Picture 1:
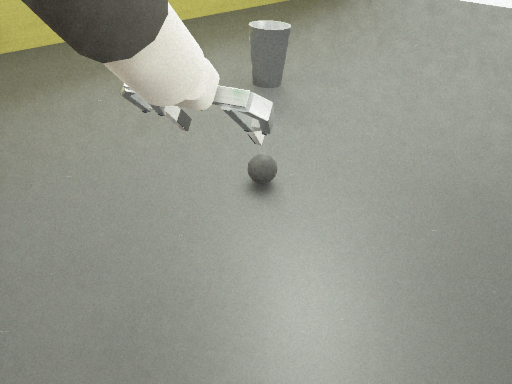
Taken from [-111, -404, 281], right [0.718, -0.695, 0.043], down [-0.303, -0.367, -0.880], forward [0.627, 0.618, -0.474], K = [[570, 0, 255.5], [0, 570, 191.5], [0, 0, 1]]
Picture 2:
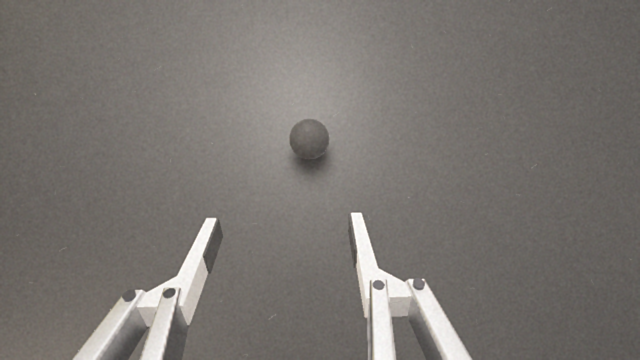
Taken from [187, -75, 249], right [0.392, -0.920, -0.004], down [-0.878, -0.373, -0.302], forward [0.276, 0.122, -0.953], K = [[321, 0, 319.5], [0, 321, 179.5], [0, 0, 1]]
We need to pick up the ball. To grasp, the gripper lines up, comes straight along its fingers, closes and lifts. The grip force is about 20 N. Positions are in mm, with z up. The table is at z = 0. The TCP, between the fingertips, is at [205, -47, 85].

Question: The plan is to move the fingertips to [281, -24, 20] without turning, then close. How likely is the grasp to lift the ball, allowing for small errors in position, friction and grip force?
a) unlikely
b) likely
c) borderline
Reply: b

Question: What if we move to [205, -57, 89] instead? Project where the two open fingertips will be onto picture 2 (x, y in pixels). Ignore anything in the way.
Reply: [238, 234] and [368, 229]

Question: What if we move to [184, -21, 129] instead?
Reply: [98, 233] and [272, 226]

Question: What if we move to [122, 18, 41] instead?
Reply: [80, 325] and [190, 321]

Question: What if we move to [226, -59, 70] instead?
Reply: [265, 205] and [379, 201]

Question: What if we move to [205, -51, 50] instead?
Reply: [245, 239] and [350, 235]

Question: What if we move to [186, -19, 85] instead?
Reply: [154, 240] and [282, 235]

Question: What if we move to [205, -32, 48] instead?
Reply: [218, 227] and [321, 223]
